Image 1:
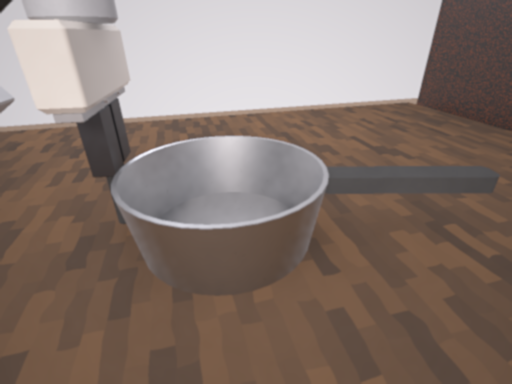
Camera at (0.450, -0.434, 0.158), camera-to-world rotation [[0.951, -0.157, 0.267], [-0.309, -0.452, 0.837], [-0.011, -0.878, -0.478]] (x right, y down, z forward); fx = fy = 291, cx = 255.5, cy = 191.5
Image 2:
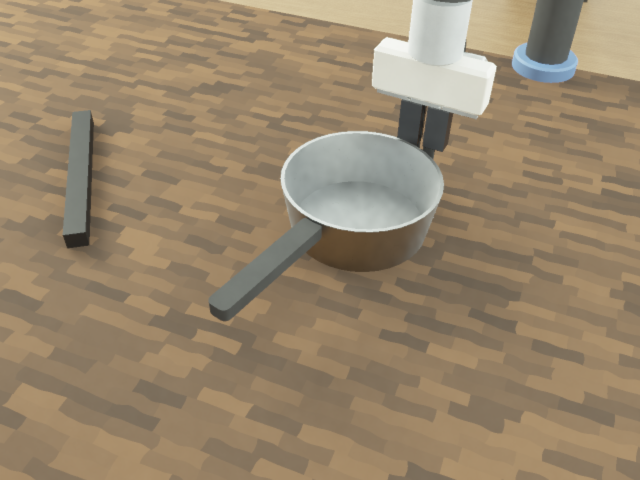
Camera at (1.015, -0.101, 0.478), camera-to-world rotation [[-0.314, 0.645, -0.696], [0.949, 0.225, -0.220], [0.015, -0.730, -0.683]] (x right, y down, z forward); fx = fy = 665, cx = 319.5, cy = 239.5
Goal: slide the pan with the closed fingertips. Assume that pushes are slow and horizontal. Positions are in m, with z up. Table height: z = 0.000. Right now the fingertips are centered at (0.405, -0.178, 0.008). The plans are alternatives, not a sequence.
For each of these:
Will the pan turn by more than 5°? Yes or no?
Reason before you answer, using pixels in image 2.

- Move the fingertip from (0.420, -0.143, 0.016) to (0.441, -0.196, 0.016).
Center of mass: (355, 211)
Path: (445, 189) to (395, 190)
Looking along the push, its line passes 0.042 m right of the center of mass.
Pushing on the right turns it counterclockwise.
Answer: Yes

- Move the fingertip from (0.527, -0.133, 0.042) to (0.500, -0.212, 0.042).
Center of mass: (355, 211)
Path: (439, 235) to (368, 201)
Looking along the push, its line passes 0.002 m right of the center of mass.
That leaves almost no lever to turn it.
Answer: No
